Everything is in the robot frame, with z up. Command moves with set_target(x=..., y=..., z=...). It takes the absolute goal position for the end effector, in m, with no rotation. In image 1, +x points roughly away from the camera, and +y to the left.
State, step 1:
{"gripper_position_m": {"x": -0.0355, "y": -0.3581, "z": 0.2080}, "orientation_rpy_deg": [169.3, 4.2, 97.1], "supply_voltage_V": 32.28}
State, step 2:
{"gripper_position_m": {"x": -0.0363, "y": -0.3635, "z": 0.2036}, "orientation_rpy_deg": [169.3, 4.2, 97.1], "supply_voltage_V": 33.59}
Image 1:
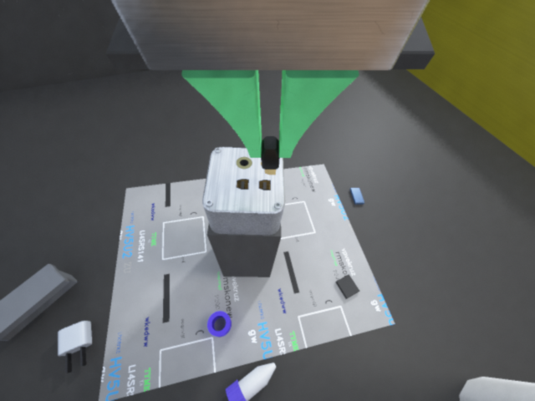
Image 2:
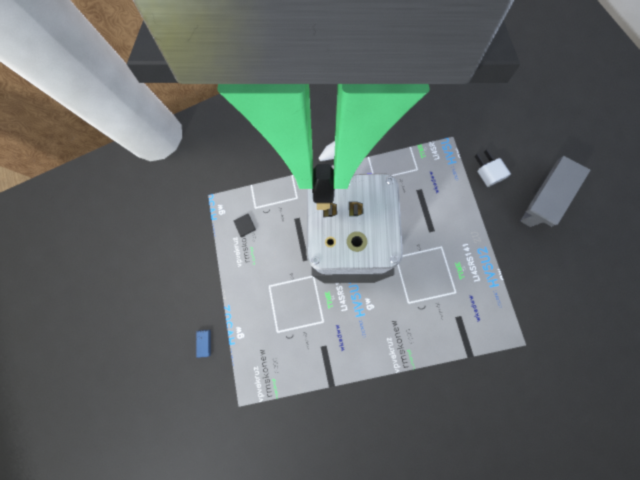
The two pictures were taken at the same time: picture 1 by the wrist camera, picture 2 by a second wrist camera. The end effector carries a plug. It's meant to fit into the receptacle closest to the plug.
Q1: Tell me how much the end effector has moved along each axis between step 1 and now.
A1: {"x": -0.0008, "y": -0.0054, "z": -0.0044}
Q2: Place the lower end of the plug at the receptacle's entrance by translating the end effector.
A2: set_target(x=-0.0381, y=-0.3607, z=0.1885)
